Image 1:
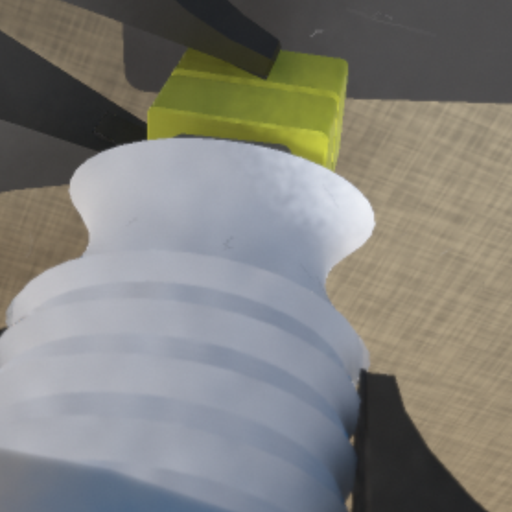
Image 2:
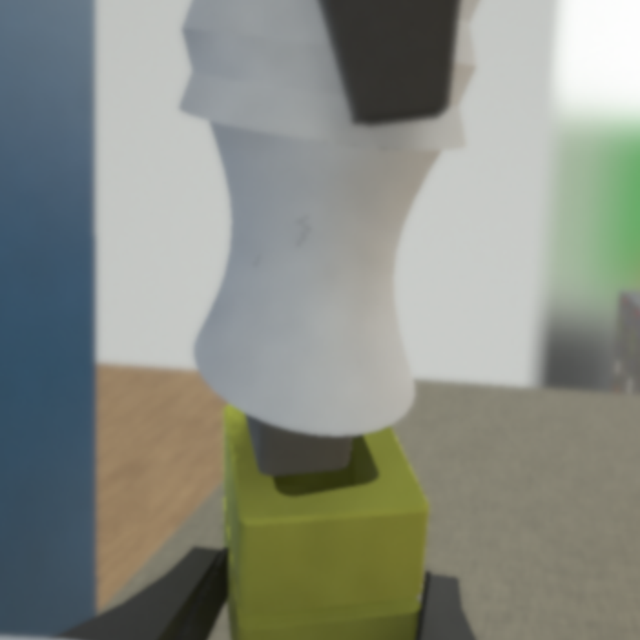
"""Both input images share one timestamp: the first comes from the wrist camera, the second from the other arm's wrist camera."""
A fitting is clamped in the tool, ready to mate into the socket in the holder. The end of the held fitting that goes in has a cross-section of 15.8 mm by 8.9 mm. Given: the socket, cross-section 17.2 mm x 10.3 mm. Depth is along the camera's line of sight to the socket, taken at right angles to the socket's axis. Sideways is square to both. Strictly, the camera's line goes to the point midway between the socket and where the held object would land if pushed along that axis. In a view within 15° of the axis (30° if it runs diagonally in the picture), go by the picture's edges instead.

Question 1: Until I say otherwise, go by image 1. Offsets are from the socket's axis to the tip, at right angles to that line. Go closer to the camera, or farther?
Farther.
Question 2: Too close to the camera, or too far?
Too close.
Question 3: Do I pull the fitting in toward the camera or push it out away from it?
Push it out away from the camera, 2.3 mm.
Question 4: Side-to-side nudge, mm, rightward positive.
0.9 mm
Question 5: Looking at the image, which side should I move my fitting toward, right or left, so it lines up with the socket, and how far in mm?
Right, 0.9 mm
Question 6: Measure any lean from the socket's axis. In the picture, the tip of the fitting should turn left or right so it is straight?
right
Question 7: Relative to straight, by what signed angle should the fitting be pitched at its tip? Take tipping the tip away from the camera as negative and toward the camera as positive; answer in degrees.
-2°
